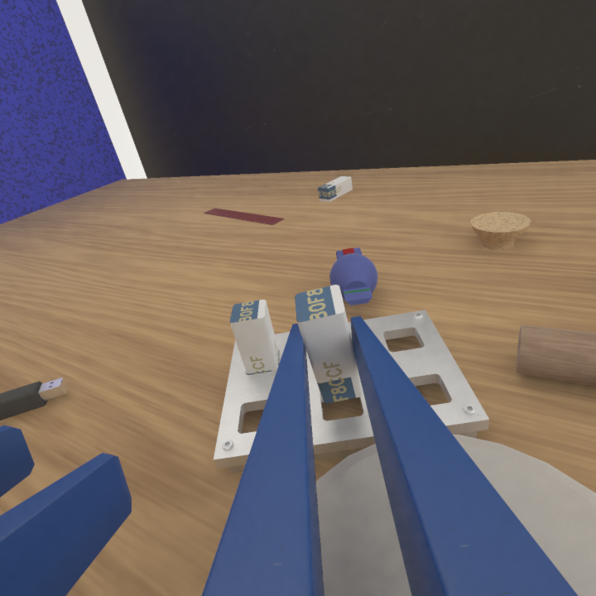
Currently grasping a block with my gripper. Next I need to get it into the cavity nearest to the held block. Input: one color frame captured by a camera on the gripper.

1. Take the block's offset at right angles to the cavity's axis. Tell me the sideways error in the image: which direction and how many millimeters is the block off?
Right, 1.1 mm
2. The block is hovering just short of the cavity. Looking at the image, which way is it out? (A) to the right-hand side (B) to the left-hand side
A
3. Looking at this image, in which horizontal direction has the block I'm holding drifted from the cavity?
To the right.
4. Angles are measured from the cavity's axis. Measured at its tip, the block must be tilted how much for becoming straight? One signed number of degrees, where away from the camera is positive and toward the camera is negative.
-6°
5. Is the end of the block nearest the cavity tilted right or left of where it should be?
right
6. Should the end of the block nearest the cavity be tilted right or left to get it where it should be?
left
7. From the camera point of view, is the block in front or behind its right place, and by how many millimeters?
In front, 1.2 mm
